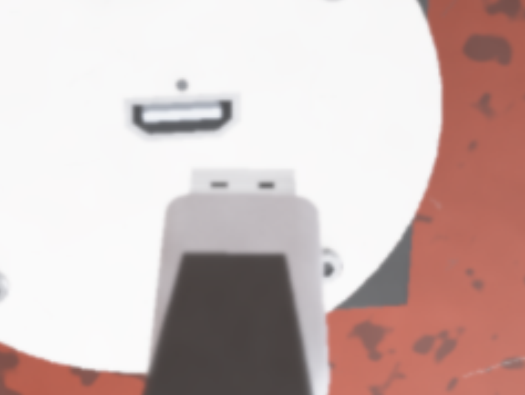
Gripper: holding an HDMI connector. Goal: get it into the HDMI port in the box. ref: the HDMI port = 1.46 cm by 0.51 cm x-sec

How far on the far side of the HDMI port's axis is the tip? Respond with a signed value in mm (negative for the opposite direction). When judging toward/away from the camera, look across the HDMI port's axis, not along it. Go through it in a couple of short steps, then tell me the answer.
Tip at [243, 181], HDMI port at [182, 117]
Gap along the axis ≈ 17.6 mm
Pushed straight in, it lands at [229, 119]
Its miss has a component of 10.6 px away from the camera
Scale that way ≈ 6.08 px/mm
Offset = 10.6 / 6.08 = 1.7 mm
Answer: 1.7
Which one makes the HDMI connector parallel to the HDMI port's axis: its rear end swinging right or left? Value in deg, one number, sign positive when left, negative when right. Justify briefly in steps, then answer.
Tip at [243, 181]
10 mm back along its center line: [241, 224]
If it were straight, that would be at [252, 220]
The difference has a component of 10.5 px left
At about 7.82 px/mm, that's 10.5 / 7.82 = 1.3 mm
Its rear end leans asin(1.3 / 10) = 7° that way, so its tip points right
Answer: -7
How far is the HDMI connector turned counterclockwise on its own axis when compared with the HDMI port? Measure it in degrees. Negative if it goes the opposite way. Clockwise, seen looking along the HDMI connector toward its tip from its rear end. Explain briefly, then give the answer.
Across its tip, its midline runs from [191, 180] to [295, 181]
Matched to the HDMI port, that would run from [191, 180] to [295, 181]
So it's rolled about 0°
Answer: 0
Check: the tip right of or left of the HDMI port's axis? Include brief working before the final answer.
Tip at [243, 181], HDMI port at [182, 117]
Gap along the axis ≈ 17.6 mm
Pushed straight in, it lands at [229, 119]
Its miss has a component of 45.8 px right
Scale that way ≈ 6.92 px/mm
Offset = 45.8 / 6.92 = 6.6 mm
Answer: right
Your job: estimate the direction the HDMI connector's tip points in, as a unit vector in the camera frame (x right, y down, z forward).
[0.01, -0.52, 0.85]
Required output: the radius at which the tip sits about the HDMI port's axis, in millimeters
6.8
